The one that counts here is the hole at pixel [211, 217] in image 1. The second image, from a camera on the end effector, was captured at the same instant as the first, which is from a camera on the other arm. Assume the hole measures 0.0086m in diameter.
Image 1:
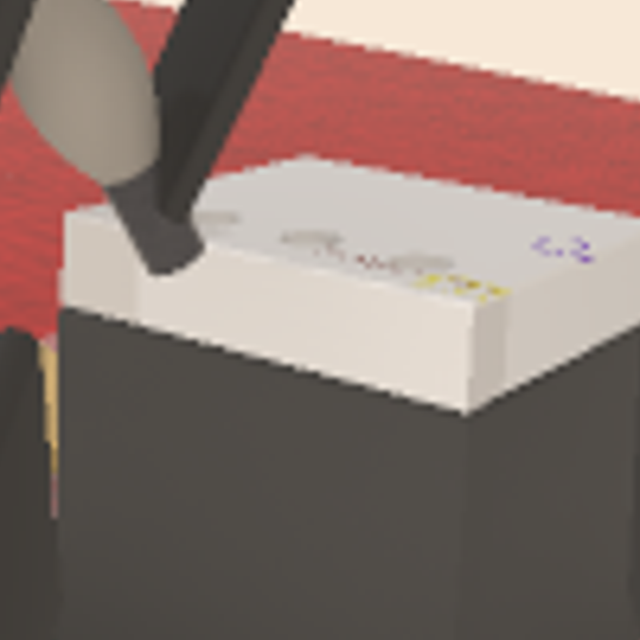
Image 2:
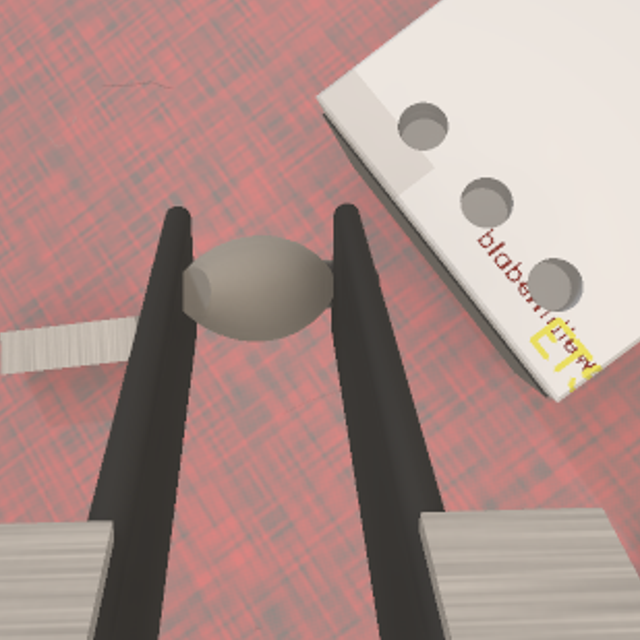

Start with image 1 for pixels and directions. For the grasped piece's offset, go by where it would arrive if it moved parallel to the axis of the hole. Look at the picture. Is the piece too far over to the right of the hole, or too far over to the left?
left
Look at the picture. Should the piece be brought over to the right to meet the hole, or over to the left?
right
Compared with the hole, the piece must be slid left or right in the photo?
Right
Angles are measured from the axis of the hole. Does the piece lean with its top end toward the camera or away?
toward
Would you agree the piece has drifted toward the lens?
Yes
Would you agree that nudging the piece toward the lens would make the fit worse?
Yes
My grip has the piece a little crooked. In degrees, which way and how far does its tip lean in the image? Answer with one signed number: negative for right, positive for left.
-26°
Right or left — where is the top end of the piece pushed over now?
It is pushed over to the left.
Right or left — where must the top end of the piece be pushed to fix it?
It must be pushed to the right.
